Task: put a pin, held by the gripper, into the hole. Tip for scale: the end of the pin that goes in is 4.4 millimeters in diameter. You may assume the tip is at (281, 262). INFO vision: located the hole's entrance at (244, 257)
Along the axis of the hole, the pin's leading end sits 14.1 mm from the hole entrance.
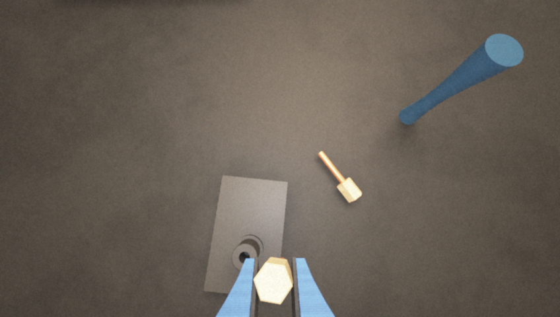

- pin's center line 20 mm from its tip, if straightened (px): (283, 274)
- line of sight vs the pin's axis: 9°
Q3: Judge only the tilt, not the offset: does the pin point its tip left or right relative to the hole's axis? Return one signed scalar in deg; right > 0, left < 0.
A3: 5
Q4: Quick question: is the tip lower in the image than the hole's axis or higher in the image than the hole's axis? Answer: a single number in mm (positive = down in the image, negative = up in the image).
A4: -1
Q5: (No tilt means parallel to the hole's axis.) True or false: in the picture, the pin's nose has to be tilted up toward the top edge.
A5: True
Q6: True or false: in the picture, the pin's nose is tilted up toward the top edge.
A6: False
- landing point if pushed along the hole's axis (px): (281, 256)
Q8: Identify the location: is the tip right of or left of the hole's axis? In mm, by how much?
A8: 21 mm right
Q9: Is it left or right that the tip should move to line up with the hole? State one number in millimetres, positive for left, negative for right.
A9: 21
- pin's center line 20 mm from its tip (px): (278, 269)
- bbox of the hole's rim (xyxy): [238, 251, 249, 263]
